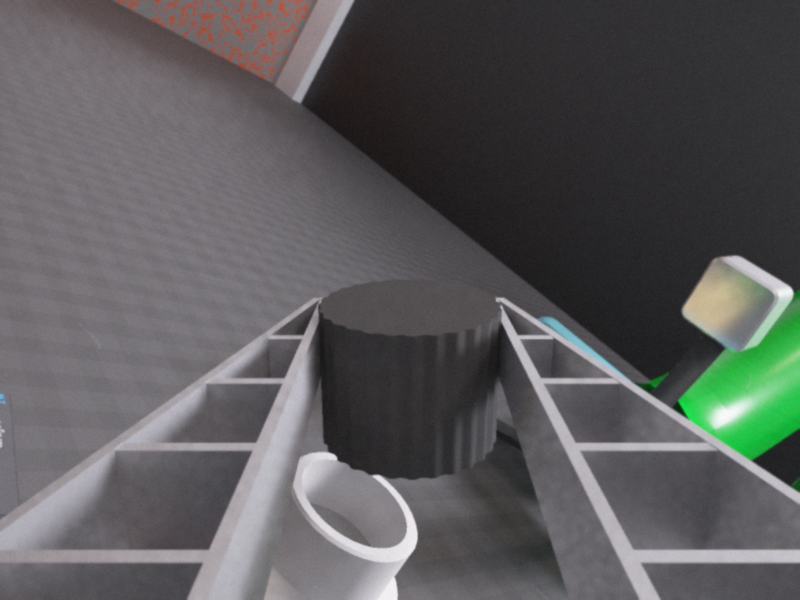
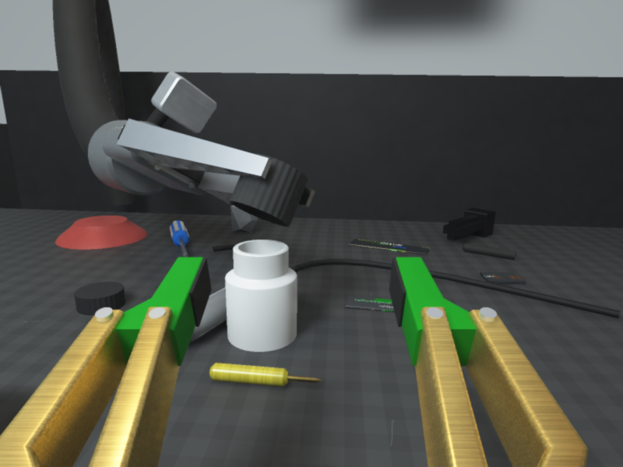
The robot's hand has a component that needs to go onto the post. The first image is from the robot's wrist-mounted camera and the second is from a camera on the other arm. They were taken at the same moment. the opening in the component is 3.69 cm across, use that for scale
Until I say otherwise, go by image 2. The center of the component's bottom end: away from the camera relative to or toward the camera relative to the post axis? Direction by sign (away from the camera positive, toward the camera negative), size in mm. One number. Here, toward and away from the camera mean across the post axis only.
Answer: -2
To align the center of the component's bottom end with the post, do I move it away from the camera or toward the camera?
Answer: away
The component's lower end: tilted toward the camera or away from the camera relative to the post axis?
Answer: toward
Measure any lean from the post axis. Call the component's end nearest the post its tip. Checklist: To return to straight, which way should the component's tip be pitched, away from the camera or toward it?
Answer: The tip should be pitched 20° away from the camera.
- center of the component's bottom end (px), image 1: [409, 431]
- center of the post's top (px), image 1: [355, 501]
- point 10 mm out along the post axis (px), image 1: [376, 470]
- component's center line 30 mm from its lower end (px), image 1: [409, 311]
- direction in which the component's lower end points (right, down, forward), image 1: [0.00, 0.95, 0.30]
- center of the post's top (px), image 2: [261, 247]
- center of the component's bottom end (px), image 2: [259, 214]
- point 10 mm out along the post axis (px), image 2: [260, 232]
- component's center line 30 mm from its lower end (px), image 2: [277, 171]
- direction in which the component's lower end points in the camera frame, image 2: [-0.37, 0.92, -0.12]
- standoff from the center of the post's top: 22 mm
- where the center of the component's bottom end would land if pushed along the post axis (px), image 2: [260, 248]
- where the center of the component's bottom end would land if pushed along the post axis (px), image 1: [362, 501]
